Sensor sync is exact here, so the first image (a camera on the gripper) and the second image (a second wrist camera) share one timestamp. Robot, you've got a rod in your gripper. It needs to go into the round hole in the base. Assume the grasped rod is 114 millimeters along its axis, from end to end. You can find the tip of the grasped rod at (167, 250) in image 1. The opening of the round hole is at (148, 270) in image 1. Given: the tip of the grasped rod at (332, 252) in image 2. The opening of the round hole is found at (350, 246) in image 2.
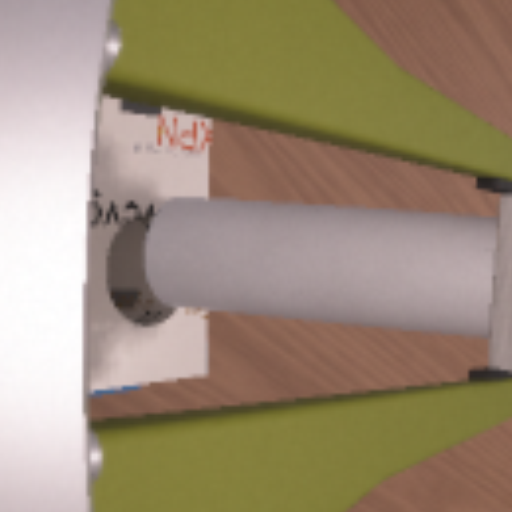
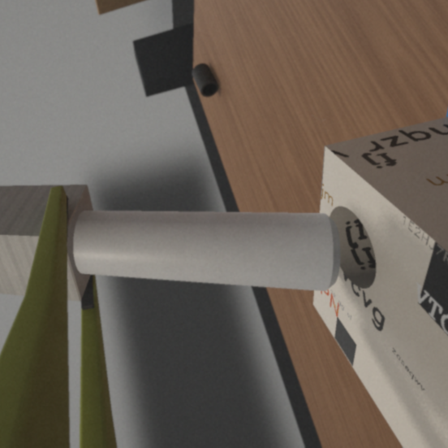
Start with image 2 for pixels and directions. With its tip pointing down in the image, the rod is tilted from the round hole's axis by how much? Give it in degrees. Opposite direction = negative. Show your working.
Tip at (332, 252)
50 mm back along its center line: (153, 244)
If it were straight, that would be at (155, 286)
The difference has a component of 41.8 px up in the image
At about 3.22 px/mm, that's 41.8 / 3.22 = 13.0 mm
Its back end leans asin(13.0 / 50) = 15° that way, so its tip points down in the image
So: 15
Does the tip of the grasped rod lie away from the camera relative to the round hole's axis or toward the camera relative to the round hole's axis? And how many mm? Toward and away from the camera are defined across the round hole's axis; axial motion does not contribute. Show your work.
Image 2: tip at (332, 252), round hole at (350, 246)
Image 1: tip at (167, 250), round hole at (148, 270)
Let g be the gap along the axis, d the offset away from image 2's camera, and s the offset downward in image 2
s ≈ 0.5 mm
In image 2 it looks 4.5 mm out along the axis: 0.92 g + 0.39 d = 4.5
In image 1 it looks -3.9 mm across the axis (down is positive): -0.73 d - 0.68 s = -3.9
Solving: g = 2.8 mm, d = 4.9 mm
So: Away, 4.9 mm
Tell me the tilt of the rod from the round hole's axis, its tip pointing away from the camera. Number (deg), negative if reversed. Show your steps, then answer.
If it were straight, the rod would be seen about 69° from end-on
It's seen about 78° from end-on
Its back end leans 78 - 69 = 9° away from the camera, so its tip points toward the camera
So: -9
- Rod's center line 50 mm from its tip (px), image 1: (388, 268)
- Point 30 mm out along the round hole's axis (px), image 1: (245, 270)
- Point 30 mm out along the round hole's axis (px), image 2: (235, 268)
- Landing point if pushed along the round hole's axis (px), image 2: (342, 250)
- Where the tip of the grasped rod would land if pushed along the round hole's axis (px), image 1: (159, 250)
